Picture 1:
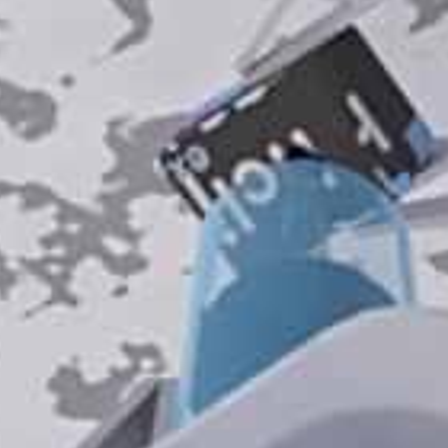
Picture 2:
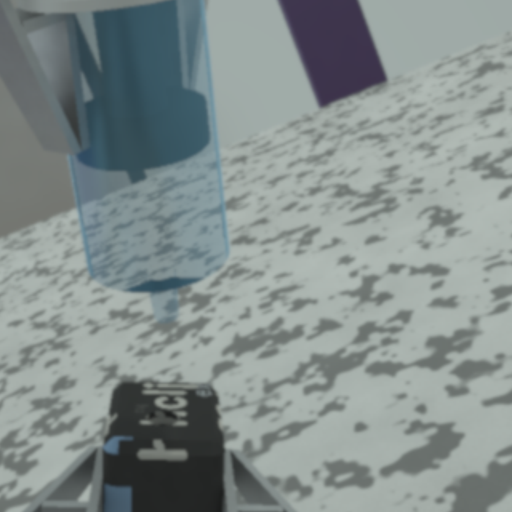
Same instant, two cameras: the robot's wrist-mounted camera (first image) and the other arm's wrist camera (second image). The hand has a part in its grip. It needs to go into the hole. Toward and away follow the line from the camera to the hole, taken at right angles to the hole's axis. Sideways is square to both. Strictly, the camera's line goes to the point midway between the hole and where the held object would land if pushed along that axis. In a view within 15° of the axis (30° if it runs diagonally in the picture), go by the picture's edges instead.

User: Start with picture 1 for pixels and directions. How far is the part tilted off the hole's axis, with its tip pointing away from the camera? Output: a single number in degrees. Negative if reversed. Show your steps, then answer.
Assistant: Tip at [304, 214]
30 mm back along its center line: [304, 351]
If it were straight, that would be at [222, 351]
The difference has a component of 38.1 px toward the camera
At about 8.72 px/mm, that's 38.1 / 8.72 = 4.4 mm
Its tail end leans asin(4.4 / 30) = 8° that way, so its tip points away from the camera
Final answer: 8

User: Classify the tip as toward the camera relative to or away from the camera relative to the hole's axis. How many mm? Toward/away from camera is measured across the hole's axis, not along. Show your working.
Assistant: Picture 1: tip at [304, 214], hole at [302, 166]
Picture 2: tip at [166, 316], hole at [163, 417]
Let g be the gap along the axis, d the offset away from picture 1's camera, and s the offset to the right in picture 1
s ≈ 3.1 mm
In picture 1 it looks 4.4 mm out along the axis: 0.49 g + 0.87 d - 0.01 s = 4.4
In picture 2 it looks 16.5 mm out along the axis: 0.91 g + 0.38 d - 0.18 s = 16.5
Solving: g = 21.7 mm, d = -7.1 mm
Final answer: toward, 7.1 mm

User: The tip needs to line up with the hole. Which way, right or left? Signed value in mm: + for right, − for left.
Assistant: -3.1

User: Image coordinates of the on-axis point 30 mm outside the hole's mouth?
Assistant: [231, 280]

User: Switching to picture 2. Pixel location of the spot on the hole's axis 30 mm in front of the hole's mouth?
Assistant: [166, 257]

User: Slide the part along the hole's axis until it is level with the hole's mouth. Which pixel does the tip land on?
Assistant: [163, 437]

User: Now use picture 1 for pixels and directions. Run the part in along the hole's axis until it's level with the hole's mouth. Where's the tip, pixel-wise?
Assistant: [350, 136]
